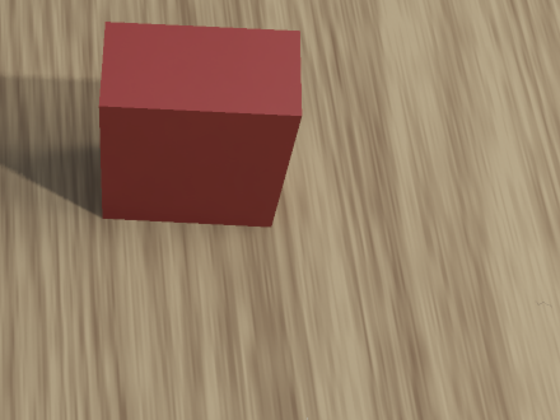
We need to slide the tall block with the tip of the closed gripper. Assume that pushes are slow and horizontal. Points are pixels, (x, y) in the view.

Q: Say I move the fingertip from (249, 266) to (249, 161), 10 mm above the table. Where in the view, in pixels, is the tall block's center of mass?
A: (194, 131)

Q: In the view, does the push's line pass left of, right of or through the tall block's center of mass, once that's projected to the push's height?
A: Right of it

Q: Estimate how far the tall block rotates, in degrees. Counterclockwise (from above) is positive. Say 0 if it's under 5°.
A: 43
